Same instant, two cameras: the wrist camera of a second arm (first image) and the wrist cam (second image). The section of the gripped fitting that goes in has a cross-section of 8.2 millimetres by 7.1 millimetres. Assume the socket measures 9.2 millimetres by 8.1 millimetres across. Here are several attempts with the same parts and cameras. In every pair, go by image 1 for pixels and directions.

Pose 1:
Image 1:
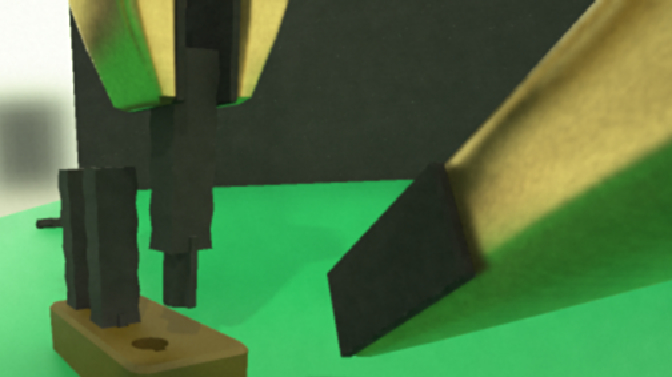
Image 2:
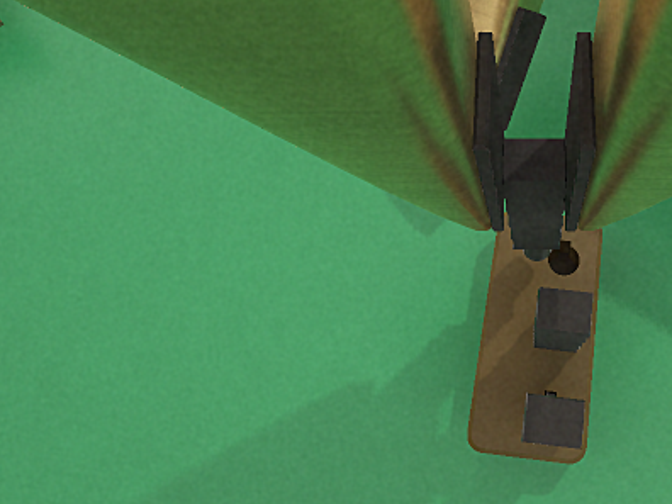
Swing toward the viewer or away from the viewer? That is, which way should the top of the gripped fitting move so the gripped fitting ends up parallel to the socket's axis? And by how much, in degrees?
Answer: 0 degrees

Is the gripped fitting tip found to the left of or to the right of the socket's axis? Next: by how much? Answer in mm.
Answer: right, 6 mm

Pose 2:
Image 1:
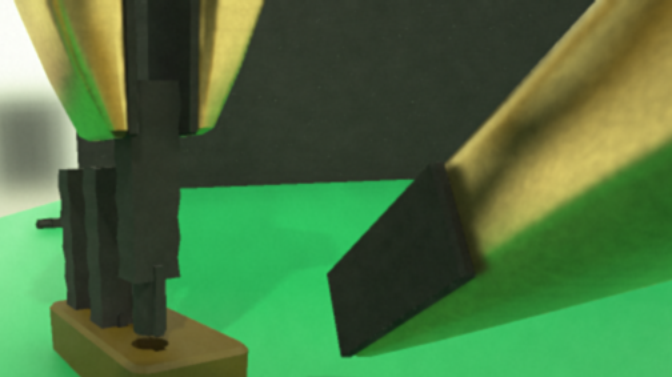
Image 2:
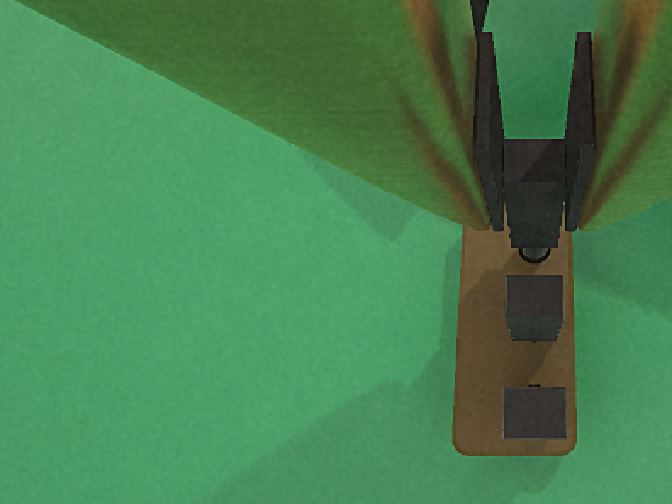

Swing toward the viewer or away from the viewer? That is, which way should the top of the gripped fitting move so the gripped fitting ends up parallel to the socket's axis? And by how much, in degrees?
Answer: 0 degrees

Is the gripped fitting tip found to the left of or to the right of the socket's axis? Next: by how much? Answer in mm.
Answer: 0 mm

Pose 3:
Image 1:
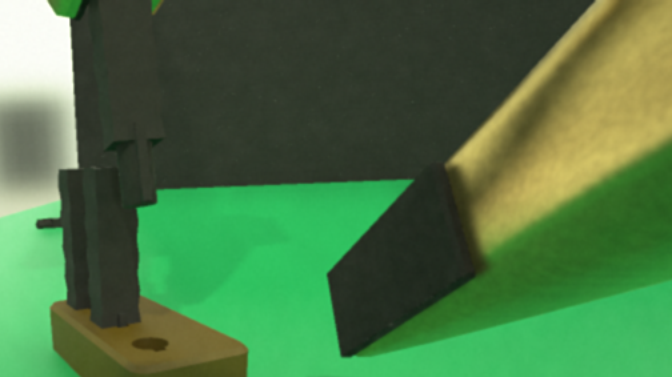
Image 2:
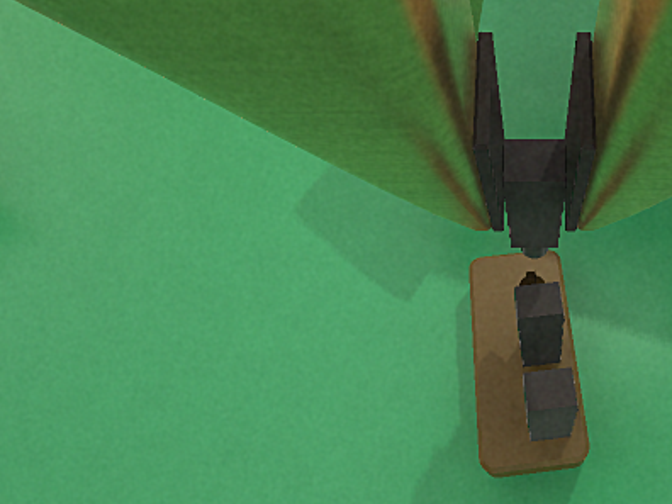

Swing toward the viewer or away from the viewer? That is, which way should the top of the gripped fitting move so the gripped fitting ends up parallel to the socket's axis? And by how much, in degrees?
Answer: toward, 11 degrees

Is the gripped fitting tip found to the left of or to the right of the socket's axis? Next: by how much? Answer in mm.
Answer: left, 1 mm

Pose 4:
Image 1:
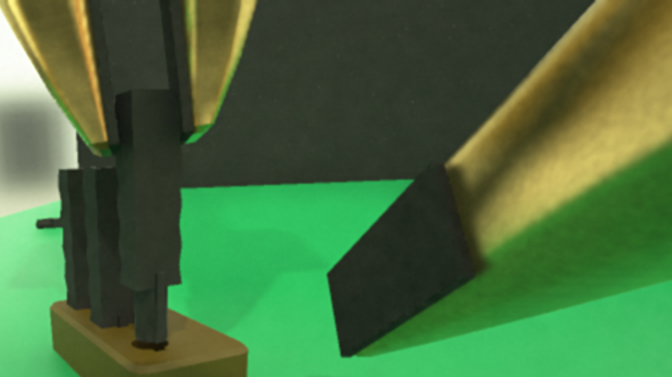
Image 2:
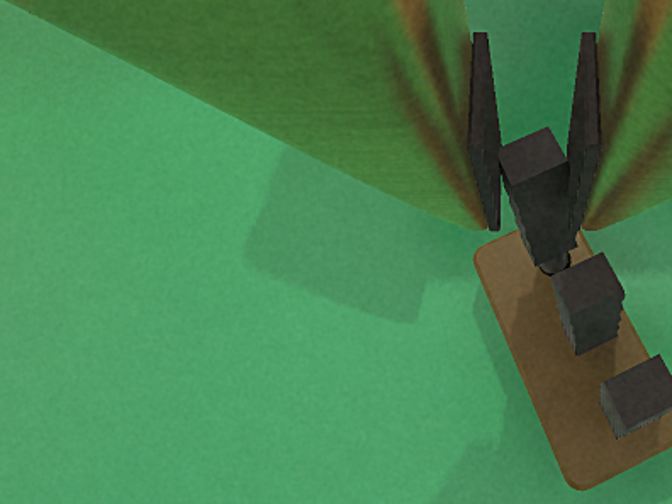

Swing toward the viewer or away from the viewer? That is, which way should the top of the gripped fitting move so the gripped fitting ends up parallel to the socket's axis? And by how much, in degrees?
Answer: 0 degrees

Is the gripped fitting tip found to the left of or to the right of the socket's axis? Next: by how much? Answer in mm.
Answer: 0 mm

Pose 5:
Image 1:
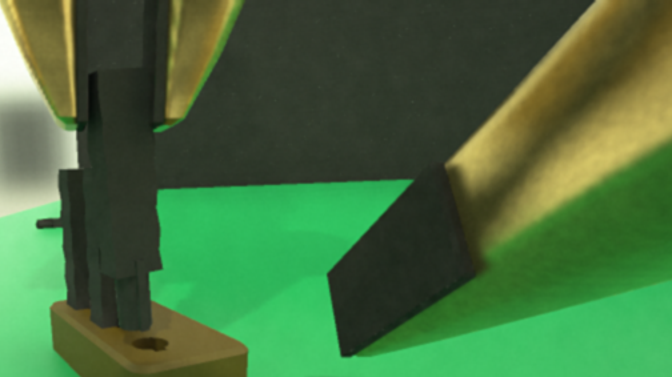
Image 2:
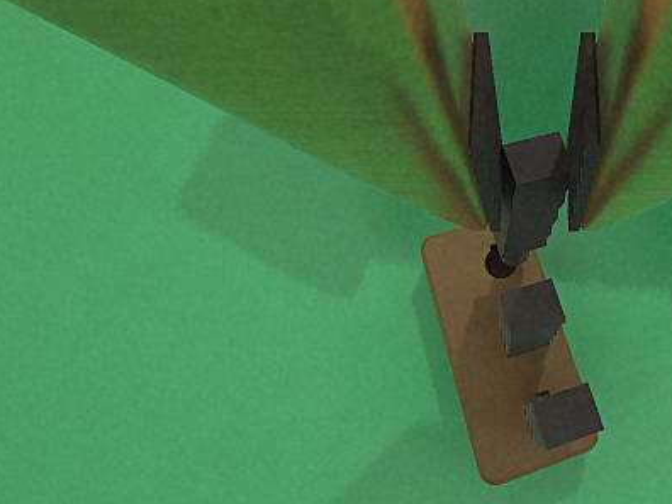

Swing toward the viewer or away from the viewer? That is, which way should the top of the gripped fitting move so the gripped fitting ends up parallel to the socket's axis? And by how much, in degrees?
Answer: away, 2 degrees

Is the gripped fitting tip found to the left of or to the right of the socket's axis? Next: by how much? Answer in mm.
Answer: left, 3 mm
